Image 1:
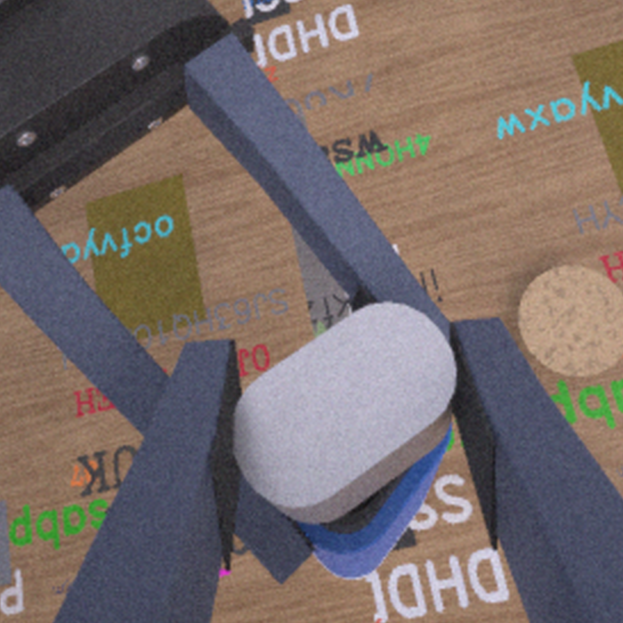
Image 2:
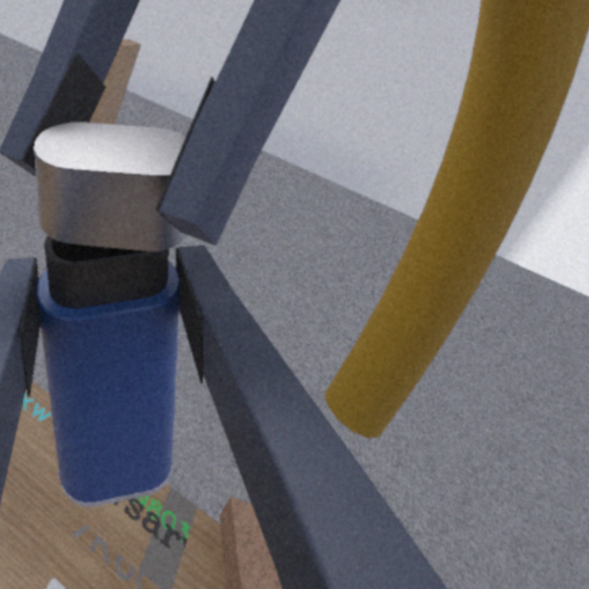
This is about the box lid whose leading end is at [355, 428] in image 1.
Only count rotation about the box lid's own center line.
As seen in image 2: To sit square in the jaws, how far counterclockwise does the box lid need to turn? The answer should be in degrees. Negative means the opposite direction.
-29
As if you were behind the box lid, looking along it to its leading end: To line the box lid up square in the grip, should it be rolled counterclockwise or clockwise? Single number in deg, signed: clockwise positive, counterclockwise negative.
29
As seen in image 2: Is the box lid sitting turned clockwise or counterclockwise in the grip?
counterclockwise
